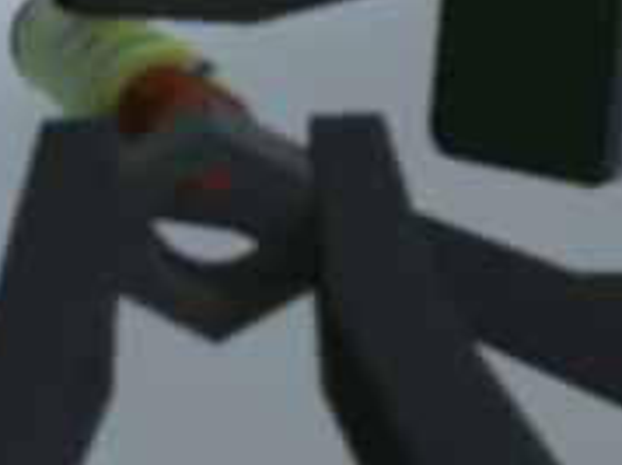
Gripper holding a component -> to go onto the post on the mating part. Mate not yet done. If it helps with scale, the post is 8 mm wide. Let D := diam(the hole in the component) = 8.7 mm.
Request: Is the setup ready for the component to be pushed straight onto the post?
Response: No. Tilt the component's back end 14.9 degrees right and 7.6 degrees toward the top of the picture, pivoting on its leading end. Shift the component 3.4 mm toward the top of the picture. Then guide it straight on.
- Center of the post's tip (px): (207, 143)
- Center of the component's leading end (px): (213, 200)
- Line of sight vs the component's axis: 20.8 degrees
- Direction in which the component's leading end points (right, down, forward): [-0.01, -0.19, 0.98]
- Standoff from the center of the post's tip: 2.7 mm
